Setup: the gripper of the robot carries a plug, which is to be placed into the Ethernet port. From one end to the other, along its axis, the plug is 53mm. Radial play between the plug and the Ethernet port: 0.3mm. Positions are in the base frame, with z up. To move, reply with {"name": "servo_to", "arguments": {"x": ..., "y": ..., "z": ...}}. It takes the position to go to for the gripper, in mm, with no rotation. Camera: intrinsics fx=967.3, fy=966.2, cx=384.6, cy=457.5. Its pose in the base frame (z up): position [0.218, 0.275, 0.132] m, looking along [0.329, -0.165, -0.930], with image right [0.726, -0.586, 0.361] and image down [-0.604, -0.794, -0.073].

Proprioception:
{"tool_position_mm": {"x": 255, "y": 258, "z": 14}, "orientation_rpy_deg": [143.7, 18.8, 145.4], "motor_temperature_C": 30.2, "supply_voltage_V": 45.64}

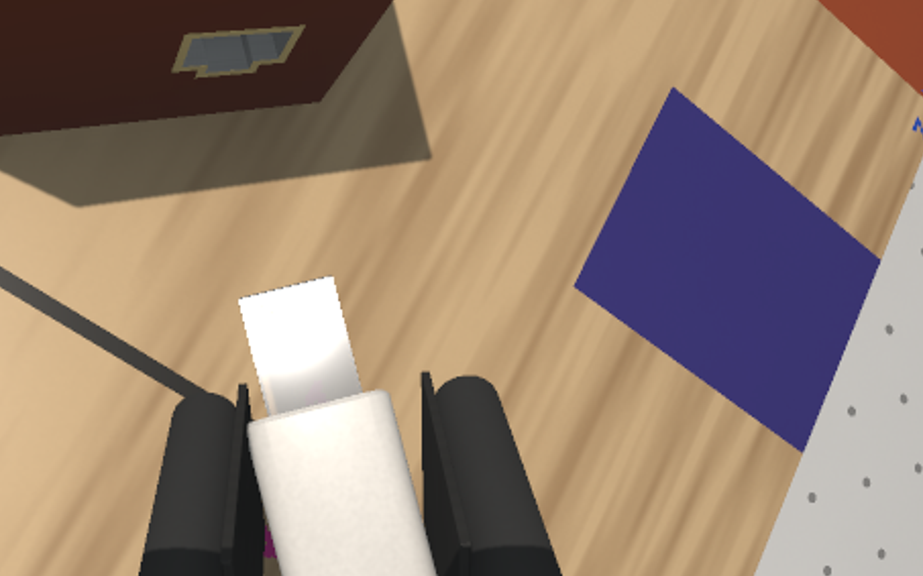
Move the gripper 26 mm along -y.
{"name": "servo_to", "arguments": {"x": 255, "y": 232, "z": 14}}

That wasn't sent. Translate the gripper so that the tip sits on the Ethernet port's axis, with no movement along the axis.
{"name": "servo_to", "arguments": {"x": 255, "y": 258, "z": 18}}
